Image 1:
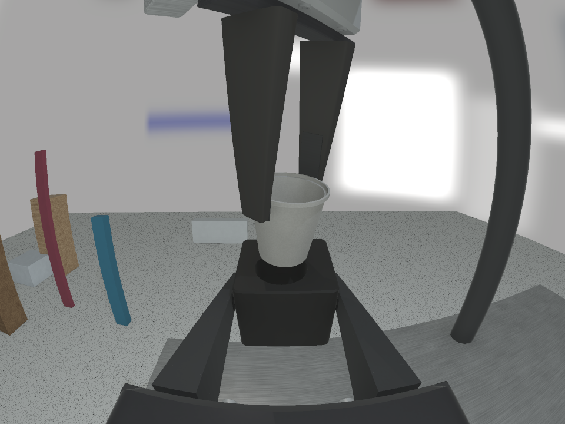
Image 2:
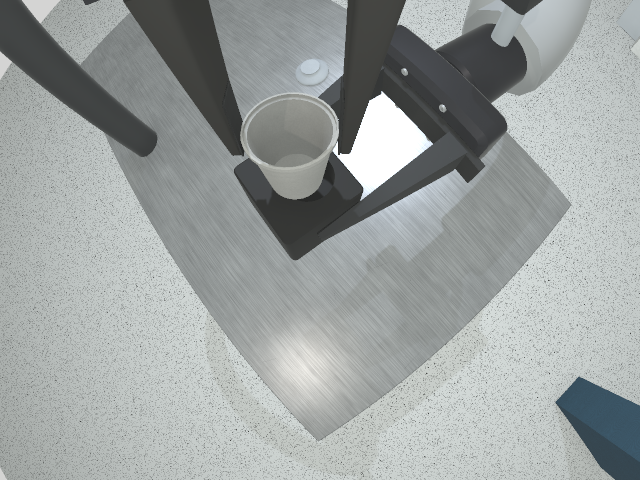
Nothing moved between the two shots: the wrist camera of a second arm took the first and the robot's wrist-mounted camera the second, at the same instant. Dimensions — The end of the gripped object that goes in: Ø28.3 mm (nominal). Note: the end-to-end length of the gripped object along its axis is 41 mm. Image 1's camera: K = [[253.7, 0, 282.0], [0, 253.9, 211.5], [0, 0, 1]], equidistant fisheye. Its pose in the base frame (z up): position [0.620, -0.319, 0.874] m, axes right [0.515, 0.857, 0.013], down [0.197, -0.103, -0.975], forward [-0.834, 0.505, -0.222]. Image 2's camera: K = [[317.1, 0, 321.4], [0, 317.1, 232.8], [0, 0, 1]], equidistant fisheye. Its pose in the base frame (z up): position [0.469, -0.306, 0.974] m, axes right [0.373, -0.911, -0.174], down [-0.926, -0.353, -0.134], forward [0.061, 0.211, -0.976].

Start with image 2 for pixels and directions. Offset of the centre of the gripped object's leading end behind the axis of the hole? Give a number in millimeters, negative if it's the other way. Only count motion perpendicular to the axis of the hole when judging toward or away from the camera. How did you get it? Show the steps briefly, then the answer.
Image 2: leading end at (296, 175), hole at (307, 176)
Image 1: leading end at (283, 251), hole at (281, 267)
Let g be the gap along the axis, d the offset away from image 2's camera, and s the offset to the right in image 2
s ≈ -6.1 mm
In image 2 it looks 1.0 mm out along the axis: 0.42 g + 0.9 d + 0.04 s = 1.0
In image 1 it looks 9.3 mm out along the axis: 0.79 g - 0.3 d - 0.54 s = 9.3
Solving: g = 6.9 mm, d = -1.8 mm
Answer: -1.8

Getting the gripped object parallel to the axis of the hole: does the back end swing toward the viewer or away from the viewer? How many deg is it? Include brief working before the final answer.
If it were straight, the gripped object would be seen about 26° from end-on
It's seen about 30° from end-on
Its back end leans 30 - 26 = 4° away from the viewer, so its leading end points toward the viewer
Answer: toward, 4 deg
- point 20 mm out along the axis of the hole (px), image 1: (281, 237)
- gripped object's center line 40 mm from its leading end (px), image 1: (288, 187)
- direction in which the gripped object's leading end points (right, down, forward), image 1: [-0.07, 0.88, 0.46]
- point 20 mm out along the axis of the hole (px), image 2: (306, 159)
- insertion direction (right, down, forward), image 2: [-0.01, 0.25, 0.97]
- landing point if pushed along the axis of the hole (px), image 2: (296, 180)
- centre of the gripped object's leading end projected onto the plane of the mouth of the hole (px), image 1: (283, 261)

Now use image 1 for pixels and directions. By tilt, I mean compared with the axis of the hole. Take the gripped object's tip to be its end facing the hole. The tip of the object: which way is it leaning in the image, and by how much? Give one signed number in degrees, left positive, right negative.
4°

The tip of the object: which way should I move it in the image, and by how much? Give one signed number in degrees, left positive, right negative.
-4°
